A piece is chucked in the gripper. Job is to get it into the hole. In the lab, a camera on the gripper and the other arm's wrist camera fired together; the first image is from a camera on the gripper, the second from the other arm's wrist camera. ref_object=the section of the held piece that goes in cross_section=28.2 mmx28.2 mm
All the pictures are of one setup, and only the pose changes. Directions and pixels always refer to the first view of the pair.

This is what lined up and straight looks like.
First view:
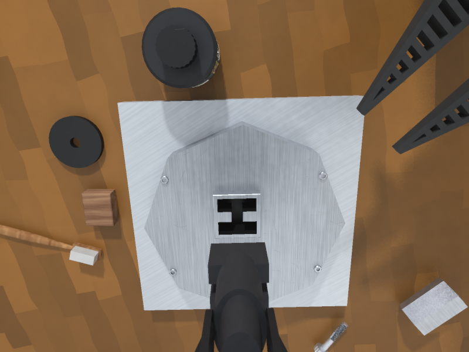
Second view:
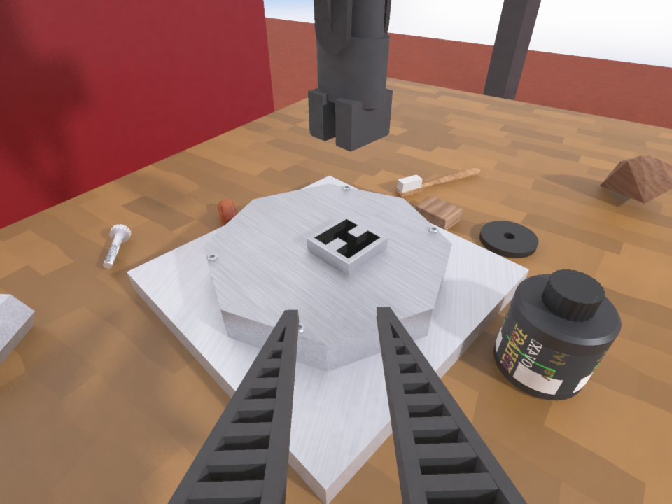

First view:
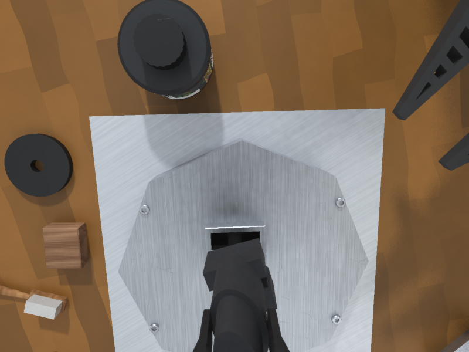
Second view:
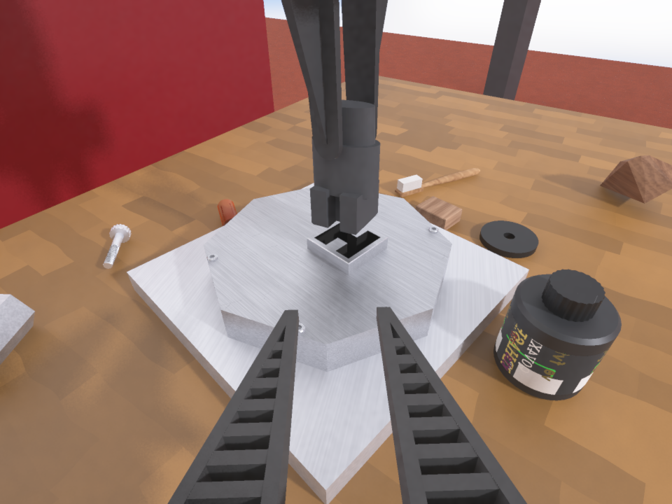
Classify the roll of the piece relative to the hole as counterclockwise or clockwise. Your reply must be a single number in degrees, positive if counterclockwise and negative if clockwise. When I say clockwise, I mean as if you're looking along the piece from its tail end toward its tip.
+16
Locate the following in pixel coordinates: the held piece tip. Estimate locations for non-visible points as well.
(240, 266)

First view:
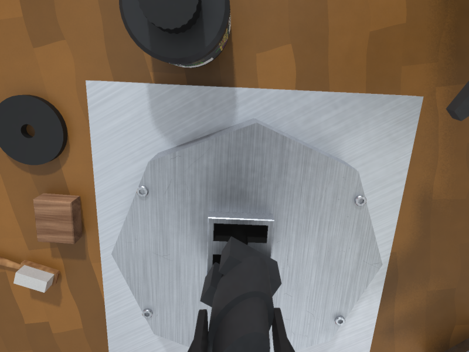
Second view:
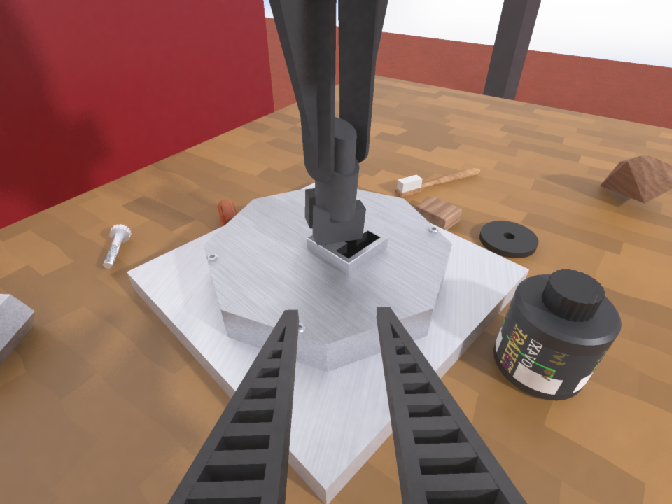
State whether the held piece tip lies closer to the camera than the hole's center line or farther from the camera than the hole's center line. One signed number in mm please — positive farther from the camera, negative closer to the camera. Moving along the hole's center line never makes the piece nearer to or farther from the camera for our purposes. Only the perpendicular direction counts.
+11
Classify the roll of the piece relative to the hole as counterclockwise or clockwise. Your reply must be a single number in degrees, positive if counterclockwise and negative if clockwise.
-28
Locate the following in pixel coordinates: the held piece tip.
(240, 268)

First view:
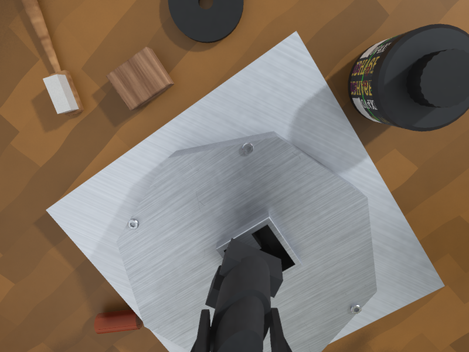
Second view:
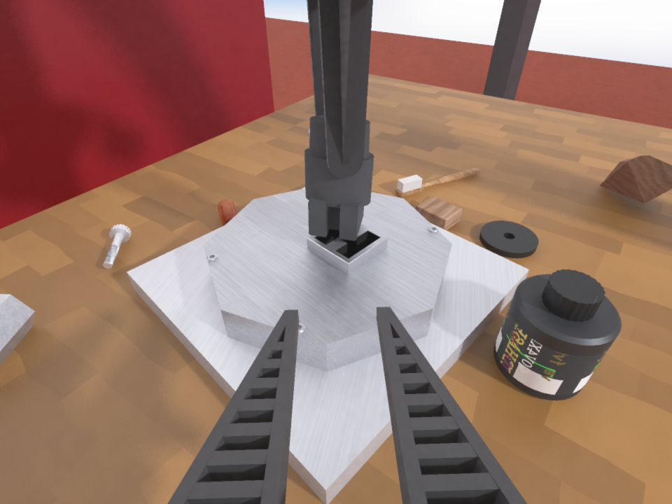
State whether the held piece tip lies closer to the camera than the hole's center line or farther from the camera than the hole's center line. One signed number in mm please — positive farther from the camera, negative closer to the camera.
+4
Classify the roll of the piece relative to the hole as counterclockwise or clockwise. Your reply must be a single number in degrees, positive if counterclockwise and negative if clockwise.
+33
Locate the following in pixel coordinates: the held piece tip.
(245, 269)

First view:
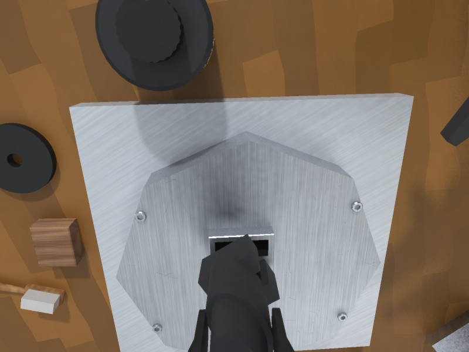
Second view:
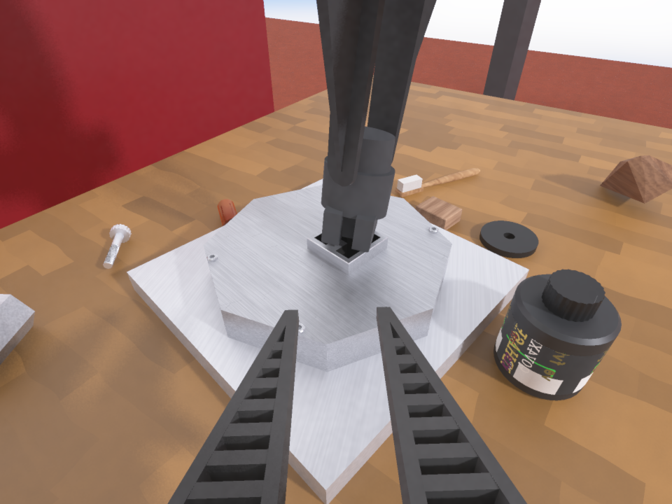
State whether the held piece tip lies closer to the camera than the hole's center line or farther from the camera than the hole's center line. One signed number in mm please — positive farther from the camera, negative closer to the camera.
0
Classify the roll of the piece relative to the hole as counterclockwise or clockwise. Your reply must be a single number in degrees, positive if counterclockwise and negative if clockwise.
+31
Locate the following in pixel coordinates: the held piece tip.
(238, 265)

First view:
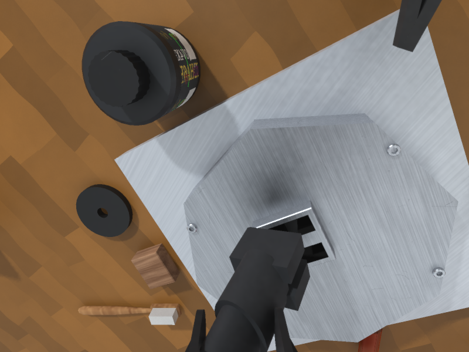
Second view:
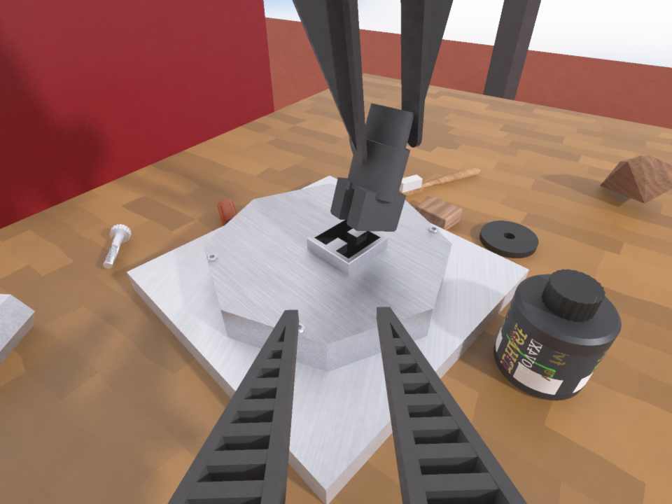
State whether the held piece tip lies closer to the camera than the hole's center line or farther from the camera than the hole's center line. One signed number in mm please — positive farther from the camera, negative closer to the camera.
-5
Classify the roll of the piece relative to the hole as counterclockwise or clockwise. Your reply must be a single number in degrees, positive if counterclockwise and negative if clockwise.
-15
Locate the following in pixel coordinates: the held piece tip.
(279, 250)
